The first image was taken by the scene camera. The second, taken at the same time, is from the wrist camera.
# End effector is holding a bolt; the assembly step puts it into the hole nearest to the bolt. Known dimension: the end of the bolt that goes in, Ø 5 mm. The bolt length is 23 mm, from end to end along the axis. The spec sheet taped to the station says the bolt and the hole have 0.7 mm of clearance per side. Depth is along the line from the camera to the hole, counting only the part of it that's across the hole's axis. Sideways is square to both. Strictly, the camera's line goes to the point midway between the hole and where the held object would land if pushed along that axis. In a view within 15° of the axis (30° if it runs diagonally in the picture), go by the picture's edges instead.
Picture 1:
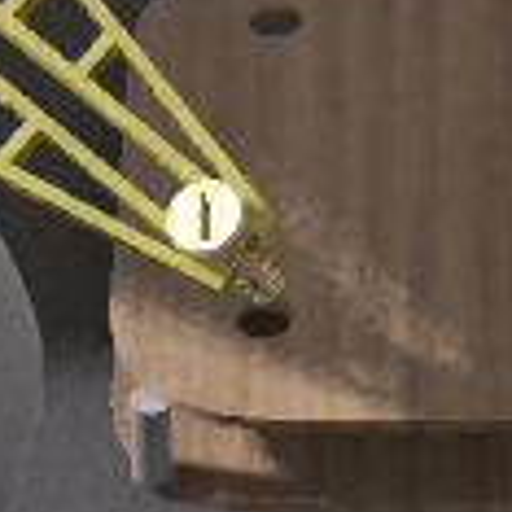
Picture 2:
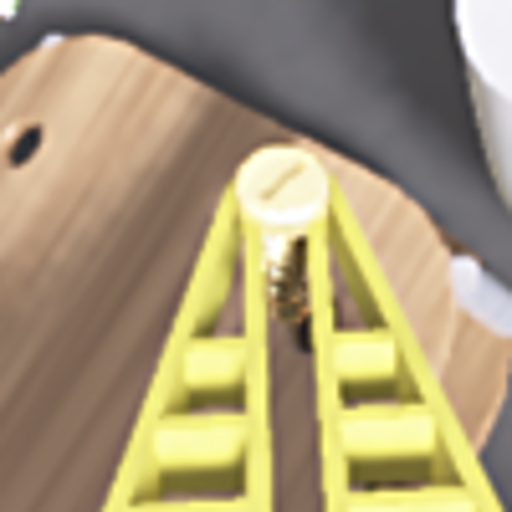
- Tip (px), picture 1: (263, 285)
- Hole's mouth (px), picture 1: (263, 316)
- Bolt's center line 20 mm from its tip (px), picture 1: (212, 225)
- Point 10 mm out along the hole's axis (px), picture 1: (263, 253)
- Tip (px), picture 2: (288, 306)
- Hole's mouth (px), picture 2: (311, 321)
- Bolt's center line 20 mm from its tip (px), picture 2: (283, 198)
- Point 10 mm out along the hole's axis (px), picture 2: (263, 290)
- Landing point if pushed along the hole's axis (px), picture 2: (311, 321)
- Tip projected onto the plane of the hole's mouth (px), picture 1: (263, 316)
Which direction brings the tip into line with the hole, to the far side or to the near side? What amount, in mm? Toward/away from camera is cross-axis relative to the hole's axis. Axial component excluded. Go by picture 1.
0.0 mm
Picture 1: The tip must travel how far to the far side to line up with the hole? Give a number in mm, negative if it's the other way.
0.0
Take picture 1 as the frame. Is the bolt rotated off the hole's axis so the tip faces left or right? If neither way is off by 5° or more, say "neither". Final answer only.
Right
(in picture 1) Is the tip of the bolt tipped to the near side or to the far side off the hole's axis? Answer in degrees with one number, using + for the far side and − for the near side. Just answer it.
27.0
